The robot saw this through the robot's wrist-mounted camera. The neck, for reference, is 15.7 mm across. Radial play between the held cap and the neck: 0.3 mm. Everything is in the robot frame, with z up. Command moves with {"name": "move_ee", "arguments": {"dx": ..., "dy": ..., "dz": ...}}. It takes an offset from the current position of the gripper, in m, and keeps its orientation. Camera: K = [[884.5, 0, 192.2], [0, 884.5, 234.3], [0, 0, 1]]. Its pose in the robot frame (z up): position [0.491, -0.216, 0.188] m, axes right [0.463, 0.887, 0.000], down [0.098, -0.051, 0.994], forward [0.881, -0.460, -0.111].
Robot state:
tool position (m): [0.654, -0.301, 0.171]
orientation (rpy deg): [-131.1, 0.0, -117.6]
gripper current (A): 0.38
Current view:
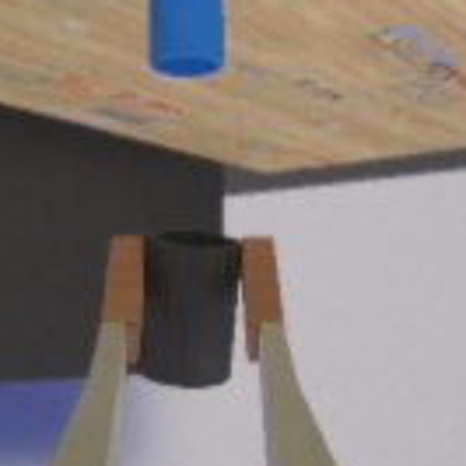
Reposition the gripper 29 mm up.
{"name": "move_ee", "arguments": {"dx": 0.000, "dy": 0.000, "dz": 0.029}}
